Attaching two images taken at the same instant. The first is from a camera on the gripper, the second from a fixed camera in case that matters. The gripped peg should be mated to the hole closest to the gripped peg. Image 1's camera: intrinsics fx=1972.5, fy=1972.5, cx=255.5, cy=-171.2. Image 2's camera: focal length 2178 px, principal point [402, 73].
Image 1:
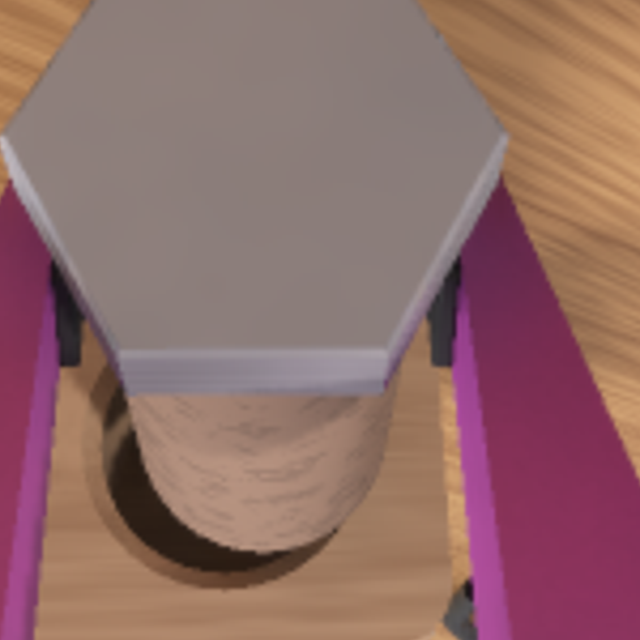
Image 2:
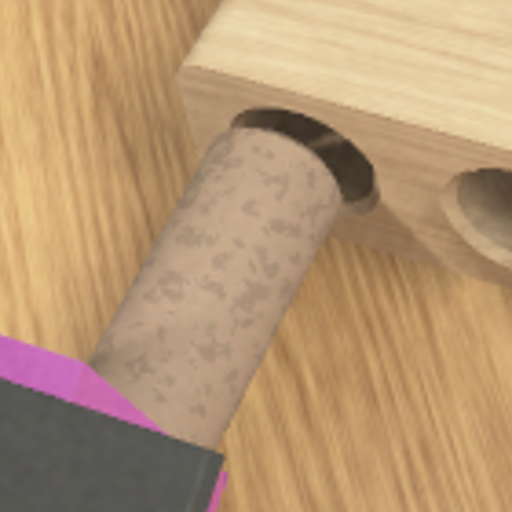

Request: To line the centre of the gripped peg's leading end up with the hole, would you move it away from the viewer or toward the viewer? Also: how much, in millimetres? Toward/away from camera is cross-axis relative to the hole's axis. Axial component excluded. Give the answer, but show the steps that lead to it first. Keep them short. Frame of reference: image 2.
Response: Image 2: leading end at [280, 168], hole at [304, 163]
Image 1: leading end at [263, 426], hole at [224, 438]
Let g be the gap along the axis, d the offset away from image 2's camera, and s the offset to the right in image 2
s ≈ -3.5 mm
In image 2 it looks 2.9 mm out along the axis: 0.86 g + 0.52 d = 2.9
In image 1 it looks 1.0 mm out along the axis: 0.22 g + 0.86 d + 0.45 s = 1.0
Solving: g = 1.8 mm, d = 2.5 mm
=> toward, 2.5 mm

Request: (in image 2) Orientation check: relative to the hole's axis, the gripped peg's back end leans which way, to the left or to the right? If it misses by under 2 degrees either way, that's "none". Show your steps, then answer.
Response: Leading end at [280, 168]
50 mm back along its center line: [161, 386]
If it were straight, that would be at [158, 384]
The difference has a component of 4.0 px to the right
At about 5.77 px/mm, that's 4.0 / 5.77 = 0.7 mm
Its back end leans asin(0.7 / 50) = 1° that way, so its leading end points to the left
=> none

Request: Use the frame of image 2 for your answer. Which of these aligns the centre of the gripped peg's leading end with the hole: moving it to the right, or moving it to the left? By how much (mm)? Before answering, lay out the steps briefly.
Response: Leading end at [280, 168], hole at [304, 163]
Gap along the axis ≈ 1.8 mm
Pushed straight in, it lands at [284, 160]
Its miss has a component of 19.0 px to the left
Scale that way ≈ 5.37 px/mm
Offset = 19.0 / 5.37 = 3.5 mm
=> right, 3.5 mm

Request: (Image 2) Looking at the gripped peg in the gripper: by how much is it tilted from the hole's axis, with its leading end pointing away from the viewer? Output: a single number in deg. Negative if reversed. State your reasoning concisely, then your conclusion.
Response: If it were straight, the gripped peg would be seen about 59° from end-on
It's seen about 59° from end-on
Its back end leans 59 - 59 = 0°
=> 0
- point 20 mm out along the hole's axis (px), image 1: [221, 393]
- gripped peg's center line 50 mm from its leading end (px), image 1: [258, 285]
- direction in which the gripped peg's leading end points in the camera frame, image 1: [0.01, 0.50, 0.86]
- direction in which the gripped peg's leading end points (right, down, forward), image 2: [0.38, -0.73, 0.56]
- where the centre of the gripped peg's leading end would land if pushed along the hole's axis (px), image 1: [263, 430]

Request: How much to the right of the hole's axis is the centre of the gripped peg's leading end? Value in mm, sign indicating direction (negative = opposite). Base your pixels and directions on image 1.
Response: 4.3
